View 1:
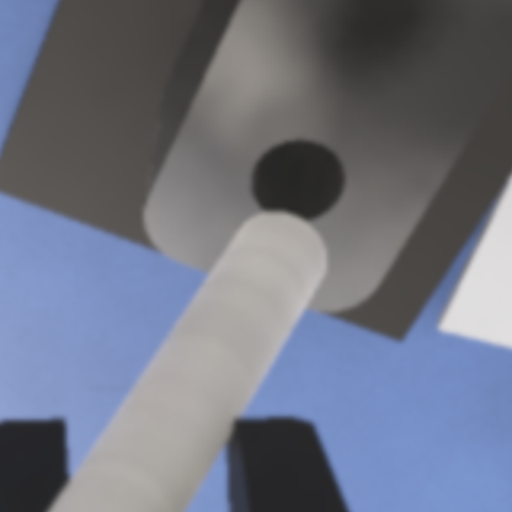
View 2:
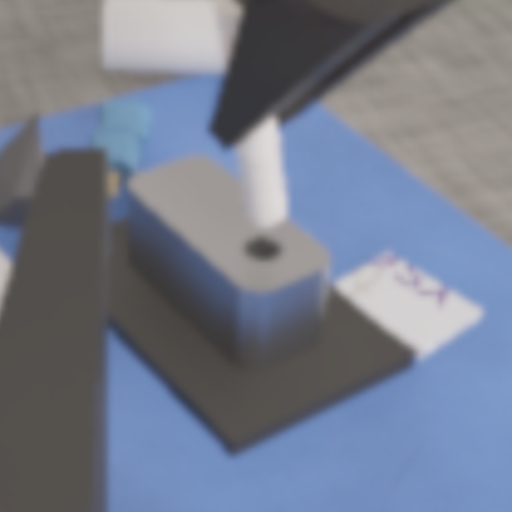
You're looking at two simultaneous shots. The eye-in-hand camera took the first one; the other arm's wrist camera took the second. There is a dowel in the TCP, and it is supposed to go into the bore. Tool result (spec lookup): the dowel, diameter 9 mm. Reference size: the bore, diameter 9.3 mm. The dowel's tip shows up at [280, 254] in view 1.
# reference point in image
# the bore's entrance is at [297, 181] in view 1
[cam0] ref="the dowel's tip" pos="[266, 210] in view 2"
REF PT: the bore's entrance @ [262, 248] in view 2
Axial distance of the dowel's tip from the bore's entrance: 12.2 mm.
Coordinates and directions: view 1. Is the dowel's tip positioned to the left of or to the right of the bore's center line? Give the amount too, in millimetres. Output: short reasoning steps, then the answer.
Tip at [280, 254], bore at [297, 181]
Gap along the axis ≈ 12.2 mm
Pushed straight in, it lands at [282, 189]
Its miss has a component of 15.1 px to the left
Scale that way ≈ 10.2 px/mm
Offset = 15.1 / 10.2 = 1.5 mm
Answer: 1.5 mm left
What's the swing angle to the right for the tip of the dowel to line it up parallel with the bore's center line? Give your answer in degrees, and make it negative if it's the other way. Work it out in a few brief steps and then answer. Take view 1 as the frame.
Tip at [280, 254]
30 mm back along its center line: [164, 438]
If it were straight, that would be at [274, 455]
The difference has a component of 110.4 px to the left
At about 12.41 px/mm, that's 110.4 / 12.41 = 8.9 mm
Its tail end leans asin(8.9 / 30) = 17° that way, so its tip points to the right
Answer: -17
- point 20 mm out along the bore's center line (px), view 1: [295, 293]
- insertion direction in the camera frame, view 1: [0.16, -0.66, 0.73]
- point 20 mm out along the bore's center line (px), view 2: [268, 177]
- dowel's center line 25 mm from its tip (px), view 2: [255, 134]
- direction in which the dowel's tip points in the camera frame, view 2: [0.13, 0.64, 0.76]
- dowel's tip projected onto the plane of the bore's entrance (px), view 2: [262, 253]
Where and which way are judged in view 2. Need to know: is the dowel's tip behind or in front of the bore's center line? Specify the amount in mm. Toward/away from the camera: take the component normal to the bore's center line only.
1.7 mm in front
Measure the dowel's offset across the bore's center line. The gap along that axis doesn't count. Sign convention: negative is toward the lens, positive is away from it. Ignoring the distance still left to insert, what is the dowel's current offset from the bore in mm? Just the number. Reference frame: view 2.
-1.7
